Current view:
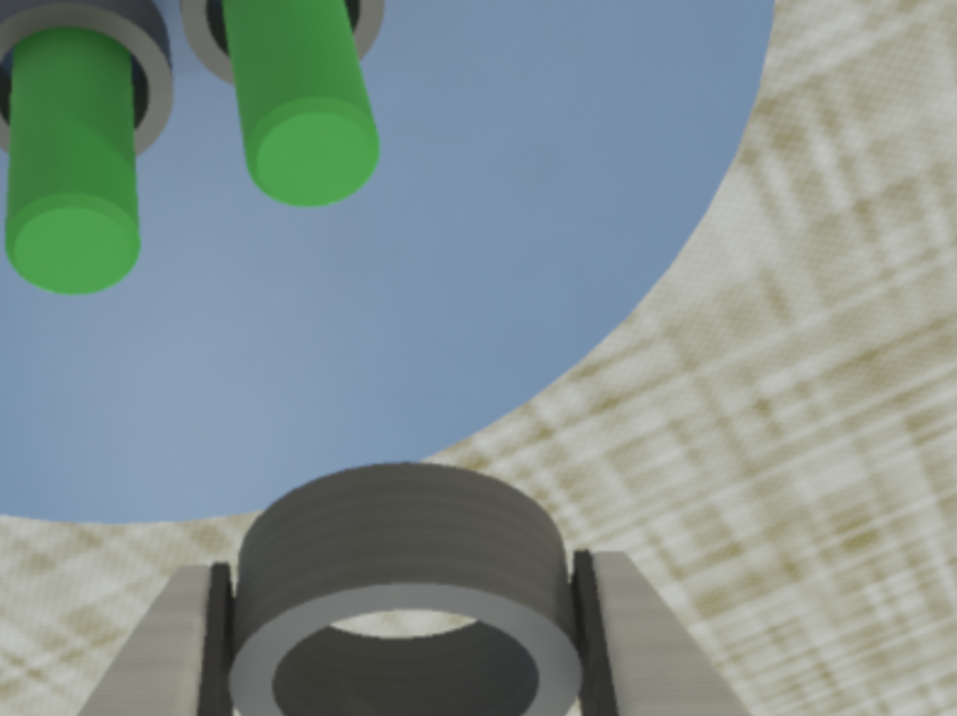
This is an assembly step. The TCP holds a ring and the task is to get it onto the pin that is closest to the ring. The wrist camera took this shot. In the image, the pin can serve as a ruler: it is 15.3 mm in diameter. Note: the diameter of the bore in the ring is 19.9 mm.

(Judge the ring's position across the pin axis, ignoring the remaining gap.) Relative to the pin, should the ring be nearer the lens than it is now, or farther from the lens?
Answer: Farther
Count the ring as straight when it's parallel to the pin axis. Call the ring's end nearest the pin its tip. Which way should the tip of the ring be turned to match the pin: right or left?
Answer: Left
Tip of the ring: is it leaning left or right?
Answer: Right.
